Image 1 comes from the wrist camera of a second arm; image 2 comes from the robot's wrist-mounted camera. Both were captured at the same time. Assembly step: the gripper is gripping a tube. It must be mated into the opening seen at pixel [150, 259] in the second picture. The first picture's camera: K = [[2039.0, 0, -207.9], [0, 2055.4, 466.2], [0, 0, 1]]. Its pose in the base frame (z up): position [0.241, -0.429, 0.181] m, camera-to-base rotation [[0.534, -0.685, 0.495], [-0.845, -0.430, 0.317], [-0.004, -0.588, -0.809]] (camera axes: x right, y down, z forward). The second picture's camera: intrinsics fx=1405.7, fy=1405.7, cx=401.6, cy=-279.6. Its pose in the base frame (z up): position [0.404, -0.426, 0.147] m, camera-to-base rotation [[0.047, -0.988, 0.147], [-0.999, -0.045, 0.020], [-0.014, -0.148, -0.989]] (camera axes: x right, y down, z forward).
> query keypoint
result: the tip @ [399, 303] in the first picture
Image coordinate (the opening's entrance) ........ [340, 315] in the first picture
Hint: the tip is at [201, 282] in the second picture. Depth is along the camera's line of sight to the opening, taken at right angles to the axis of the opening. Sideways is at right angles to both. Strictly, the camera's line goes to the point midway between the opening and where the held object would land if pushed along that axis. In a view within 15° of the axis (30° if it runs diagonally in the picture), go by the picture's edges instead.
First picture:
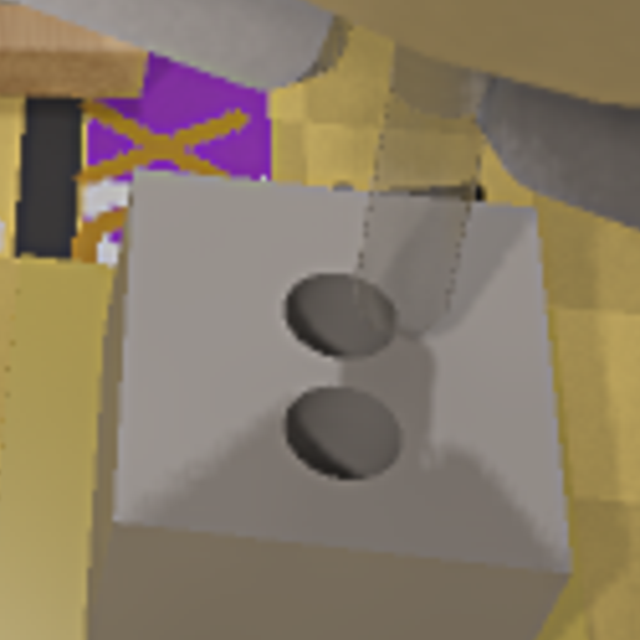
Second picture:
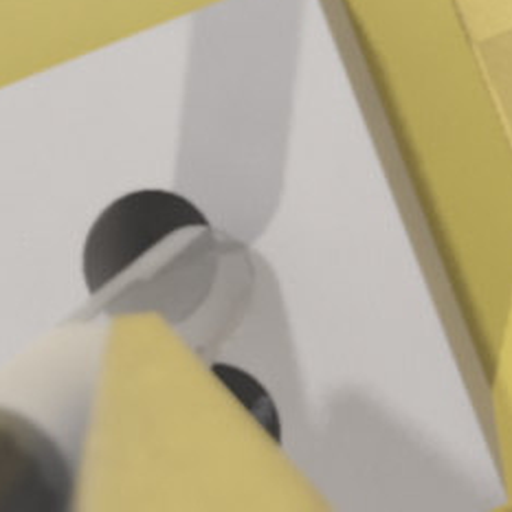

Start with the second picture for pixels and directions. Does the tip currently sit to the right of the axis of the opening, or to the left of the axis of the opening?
Right

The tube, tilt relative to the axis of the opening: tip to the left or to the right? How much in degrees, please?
5.8 degrees right

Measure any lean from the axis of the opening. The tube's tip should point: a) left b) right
a

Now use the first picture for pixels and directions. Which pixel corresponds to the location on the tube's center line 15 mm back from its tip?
[422, 187]

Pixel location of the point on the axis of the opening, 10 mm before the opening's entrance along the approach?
[363, 245]

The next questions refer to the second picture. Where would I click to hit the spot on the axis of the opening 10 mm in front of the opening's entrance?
[124, 291]

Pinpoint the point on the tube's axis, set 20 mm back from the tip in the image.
[120, 365]

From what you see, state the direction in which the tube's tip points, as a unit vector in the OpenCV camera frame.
[0.11, 0.14, 0.98]

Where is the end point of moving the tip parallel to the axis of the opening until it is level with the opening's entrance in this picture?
[211, 267]

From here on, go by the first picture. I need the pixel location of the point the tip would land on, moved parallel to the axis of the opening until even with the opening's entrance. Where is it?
[386, 338]
